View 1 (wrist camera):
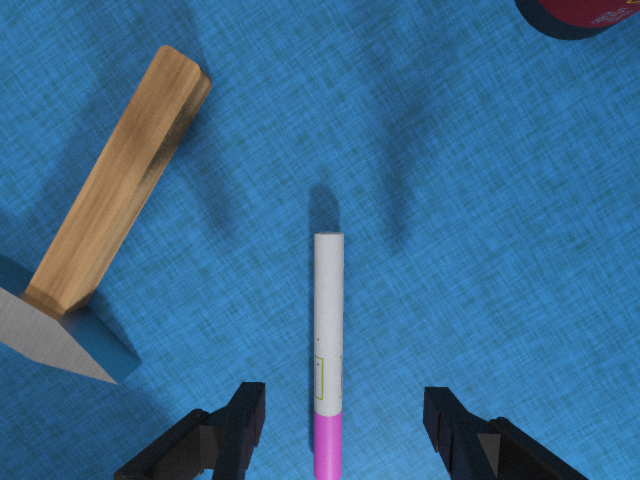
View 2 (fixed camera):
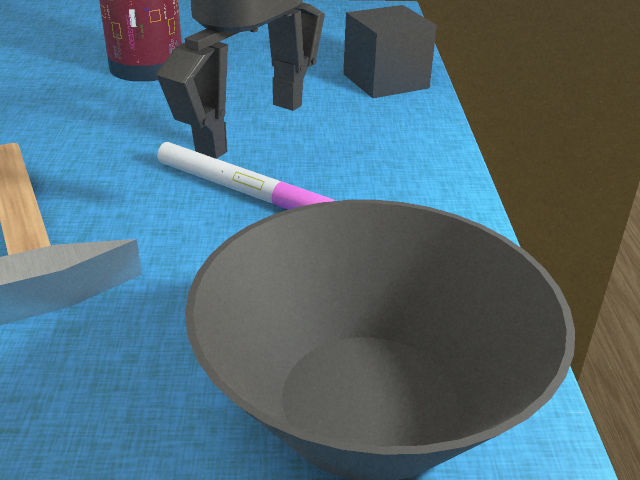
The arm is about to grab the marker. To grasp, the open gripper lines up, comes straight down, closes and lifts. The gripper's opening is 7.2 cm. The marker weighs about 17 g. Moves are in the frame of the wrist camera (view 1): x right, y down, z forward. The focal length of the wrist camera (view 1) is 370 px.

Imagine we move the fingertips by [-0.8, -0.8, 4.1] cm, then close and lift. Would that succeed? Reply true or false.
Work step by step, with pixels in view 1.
Open fingertips: [262, 354] and [389, 357]
Their height above the table: 0.5 cm
Way in: clear.
The fingers overlap it by 1.1 cm from their tips.
Width at the pads: 1.5 cm
Once gripped, the pads press on it head-on.
Weight: about 17 g
Center of mass: [328, 358], 0.0 cm horizontally from the middle of where it's gripped
The pads can hold that.
Answer: true

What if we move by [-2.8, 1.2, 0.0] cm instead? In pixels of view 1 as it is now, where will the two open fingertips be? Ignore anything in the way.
[204, 426] and [362, 431]

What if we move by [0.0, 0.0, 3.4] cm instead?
[274, 373] and [405, 376]
